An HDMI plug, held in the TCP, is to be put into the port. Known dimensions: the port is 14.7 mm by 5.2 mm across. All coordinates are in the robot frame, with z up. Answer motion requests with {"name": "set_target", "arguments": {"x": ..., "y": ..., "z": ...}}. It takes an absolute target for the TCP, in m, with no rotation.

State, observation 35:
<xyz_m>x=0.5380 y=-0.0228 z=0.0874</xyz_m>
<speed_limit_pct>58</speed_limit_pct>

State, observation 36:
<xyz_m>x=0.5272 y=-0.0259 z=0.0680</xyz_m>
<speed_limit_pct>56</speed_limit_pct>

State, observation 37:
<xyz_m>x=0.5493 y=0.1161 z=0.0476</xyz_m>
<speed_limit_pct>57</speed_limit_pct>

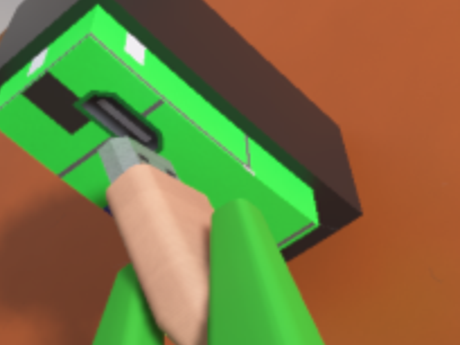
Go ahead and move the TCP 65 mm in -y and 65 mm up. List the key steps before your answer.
Now at x=0.5493 y=0.1161 z=0.0476
Move by x=0.0000 y=-0.0650 z=0.0650
x: 0.5493 + 0.0000 = 0.5493
y: 0.1161 - 0.0650 = 0.0511
z: 0.0476 + 0.0650 = 0.1126
Final answer: {"name": "set_target", "arguments": {"x": 0.5493, "y": 0.0511, "z": 0.1126}}
